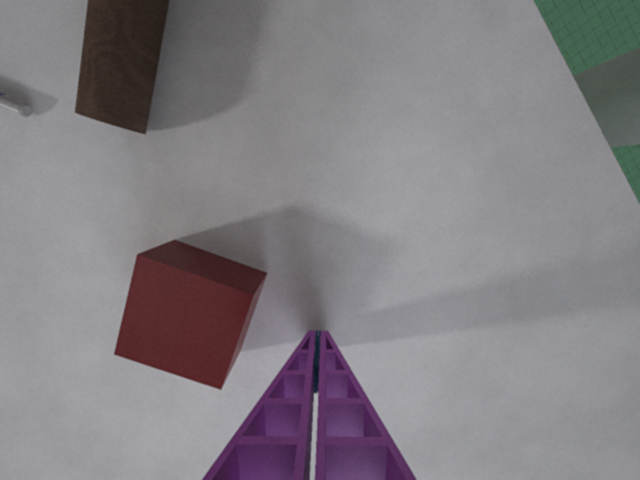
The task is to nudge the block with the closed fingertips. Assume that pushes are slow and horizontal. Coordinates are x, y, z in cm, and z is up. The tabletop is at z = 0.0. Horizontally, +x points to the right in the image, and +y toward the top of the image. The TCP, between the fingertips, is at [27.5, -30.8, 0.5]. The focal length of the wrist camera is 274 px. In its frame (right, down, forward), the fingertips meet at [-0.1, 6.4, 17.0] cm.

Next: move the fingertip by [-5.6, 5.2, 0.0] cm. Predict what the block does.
It slides, and turns counterclockwise by about 50° (seen from above).

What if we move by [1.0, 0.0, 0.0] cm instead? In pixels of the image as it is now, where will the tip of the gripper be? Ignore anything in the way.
[335, 342]

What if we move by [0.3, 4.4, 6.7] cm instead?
[320, 340]
